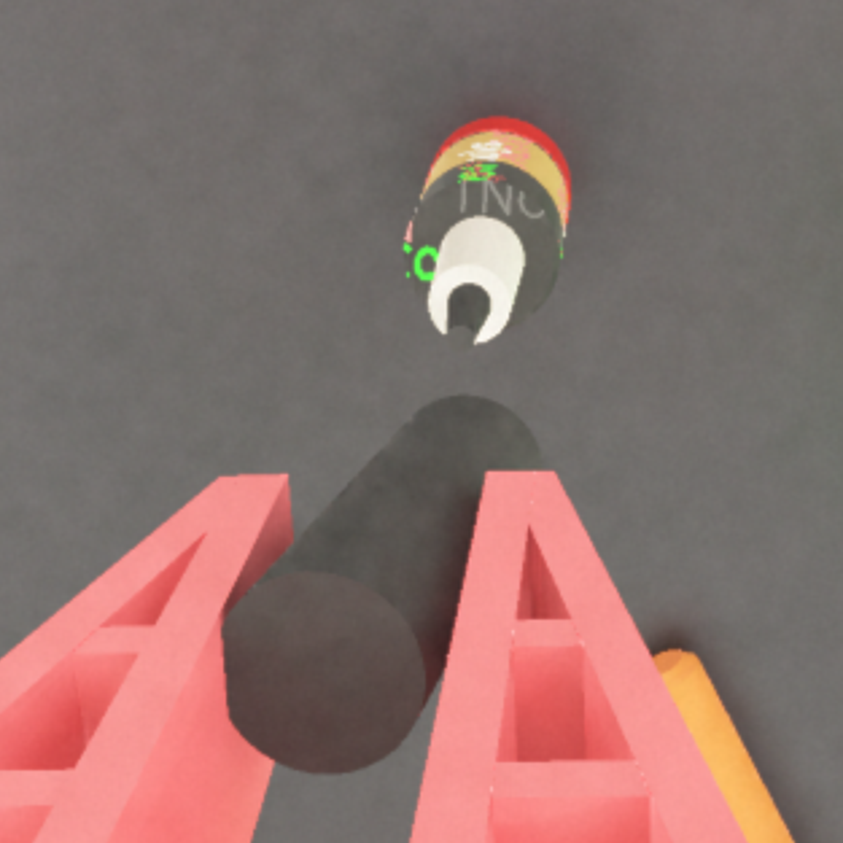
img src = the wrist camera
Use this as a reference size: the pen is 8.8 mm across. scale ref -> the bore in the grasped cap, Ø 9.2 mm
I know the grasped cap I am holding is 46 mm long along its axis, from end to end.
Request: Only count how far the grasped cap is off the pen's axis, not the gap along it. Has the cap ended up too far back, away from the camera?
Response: No
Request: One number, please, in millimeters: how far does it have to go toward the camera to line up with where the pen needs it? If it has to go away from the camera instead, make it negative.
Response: -1.6 mm
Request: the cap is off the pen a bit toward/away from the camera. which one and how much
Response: toward, 1.6 mm
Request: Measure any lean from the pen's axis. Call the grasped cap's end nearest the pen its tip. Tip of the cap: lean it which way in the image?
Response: Left
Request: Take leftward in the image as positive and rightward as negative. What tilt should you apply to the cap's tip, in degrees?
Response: 7.1°
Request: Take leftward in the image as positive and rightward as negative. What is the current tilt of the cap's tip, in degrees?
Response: -7.1°
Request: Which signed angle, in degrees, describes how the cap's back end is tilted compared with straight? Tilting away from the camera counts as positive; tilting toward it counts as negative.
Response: -6.4°
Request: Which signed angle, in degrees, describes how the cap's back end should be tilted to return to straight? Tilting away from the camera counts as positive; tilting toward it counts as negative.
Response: +6.4°
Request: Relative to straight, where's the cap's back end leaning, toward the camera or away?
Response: It's leaning toward the camera.
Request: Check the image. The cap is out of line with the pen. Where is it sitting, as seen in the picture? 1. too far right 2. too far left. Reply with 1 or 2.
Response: 1
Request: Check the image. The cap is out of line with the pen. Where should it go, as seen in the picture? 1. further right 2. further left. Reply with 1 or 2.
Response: 2
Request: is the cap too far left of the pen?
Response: no
